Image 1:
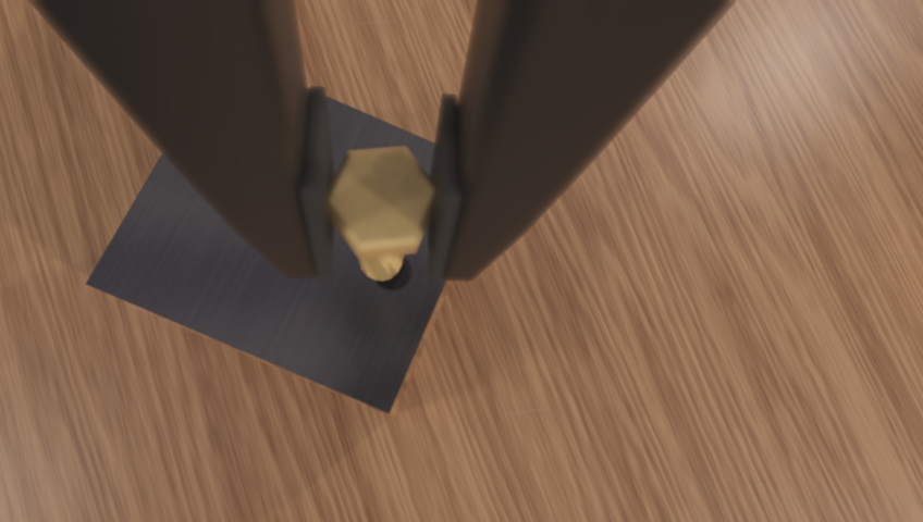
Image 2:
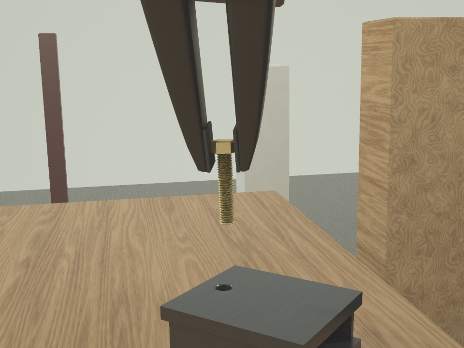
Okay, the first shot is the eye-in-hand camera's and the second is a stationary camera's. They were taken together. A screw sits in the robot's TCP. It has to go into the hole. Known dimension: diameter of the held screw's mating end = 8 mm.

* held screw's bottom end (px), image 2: (227, 222)
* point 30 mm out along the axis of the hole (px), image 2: (222, 231)

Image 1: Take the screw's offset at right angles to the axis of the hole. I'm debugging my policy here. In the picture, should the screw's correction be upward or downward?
Upward

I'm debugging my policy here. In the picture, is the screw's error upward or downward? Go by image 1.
Downward

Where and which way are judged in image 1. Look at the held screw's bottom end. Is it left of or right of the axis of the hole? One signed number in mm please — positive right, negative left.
-1.7

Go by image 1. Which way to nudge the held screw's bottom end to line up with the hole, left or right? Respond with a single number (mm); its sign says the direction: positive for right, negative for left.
1.7
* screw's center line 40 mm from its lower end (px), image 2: (224, 145)
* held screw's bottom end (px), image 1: (381, 260)
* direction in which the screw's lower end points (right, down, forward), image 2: [0.04, 0.99, 0.16]
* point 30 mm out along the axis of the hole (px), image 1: (390, 242)
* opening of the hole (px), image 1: (391, 271)
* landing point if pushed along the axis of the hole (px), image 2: (228, 284)
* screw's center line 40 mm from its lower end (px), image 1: (382, 202)
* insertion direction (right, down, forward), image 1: [-0.10, 0.21, 0.97]
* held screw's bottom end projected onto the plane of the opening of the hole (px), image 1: (384, 289)

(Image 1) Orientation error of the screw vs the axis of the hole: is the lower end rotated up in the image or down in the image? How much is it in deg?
up, 1.6°

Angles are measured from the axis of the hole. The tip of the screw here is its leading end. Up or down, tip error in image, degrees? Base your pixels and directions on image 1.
Up 1.6°
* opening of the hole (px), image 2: (223, 287)

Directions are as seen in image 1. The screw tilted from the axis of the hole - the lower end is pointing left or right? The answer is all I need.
left

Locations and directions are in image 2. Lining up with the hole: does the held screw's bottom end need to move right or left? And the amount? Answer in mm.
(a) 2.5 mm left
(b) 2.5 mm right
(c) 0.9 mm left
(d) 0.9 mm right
a
